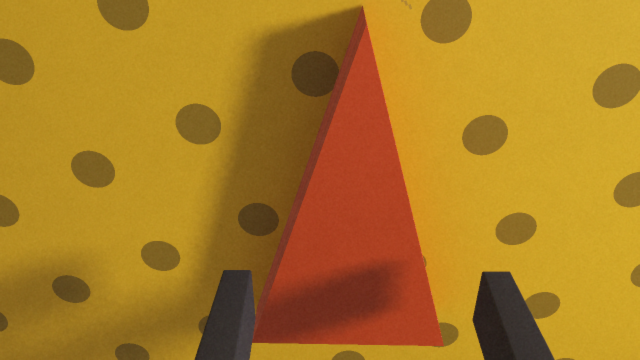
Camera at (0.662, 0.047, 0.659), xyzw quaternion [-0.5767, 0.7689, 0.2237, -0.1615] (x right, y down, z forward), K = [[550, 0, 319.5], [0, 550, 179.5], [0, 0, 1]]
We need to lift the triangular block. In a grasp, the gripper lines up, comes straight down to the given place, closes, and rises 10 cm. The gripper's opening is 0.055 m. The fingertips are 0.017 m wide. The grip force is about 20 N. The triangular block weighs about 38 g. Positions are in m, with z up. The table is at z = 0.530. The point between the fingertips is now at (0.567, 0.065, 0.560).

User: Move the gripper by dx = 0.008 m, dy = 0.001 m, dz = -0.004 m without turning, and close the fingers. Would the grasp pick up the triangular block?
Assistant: No.

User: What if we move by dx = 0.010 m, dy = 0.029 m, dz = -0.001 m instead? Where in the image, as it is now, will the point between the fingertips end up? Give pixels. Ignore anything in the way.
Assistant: (240, 288)
